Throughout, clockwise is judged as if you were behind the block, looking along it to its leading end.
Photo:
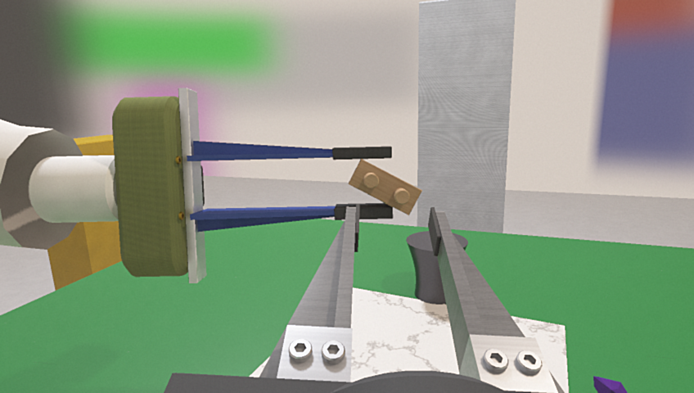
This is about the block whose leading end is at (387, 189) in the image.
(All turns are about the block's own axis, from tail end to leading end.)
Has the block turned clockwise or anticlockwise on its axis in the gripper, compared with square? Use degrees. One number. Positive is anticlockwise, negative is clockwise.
29
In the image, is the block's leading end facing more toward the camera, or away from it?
toward
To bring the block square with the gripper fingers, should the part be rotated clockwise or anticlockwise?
clockwise
